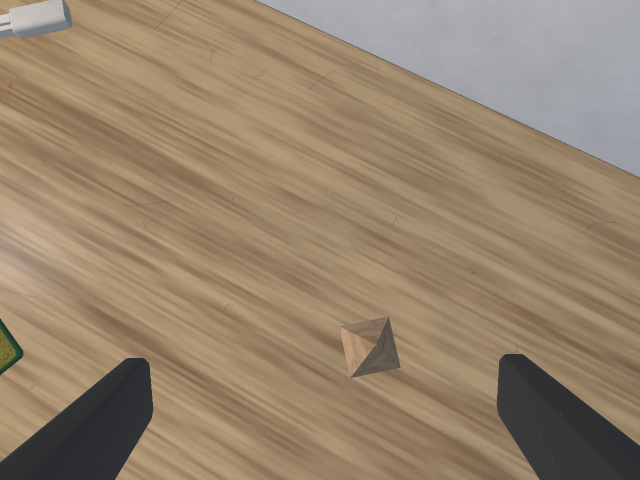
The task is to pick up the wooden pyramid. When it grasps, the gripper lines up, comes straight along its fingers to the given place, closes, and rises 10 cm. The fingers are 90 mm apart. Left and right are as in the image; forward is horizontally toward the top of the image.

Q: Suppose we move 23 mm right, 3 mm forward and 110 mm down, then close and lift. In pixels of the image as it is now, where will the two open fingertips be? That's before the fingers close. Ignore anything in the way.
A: [278, 369] and [466, 367]

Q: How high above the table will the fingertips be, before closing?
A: 35 mm

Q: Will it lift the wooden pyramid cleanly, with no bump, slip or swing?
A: No
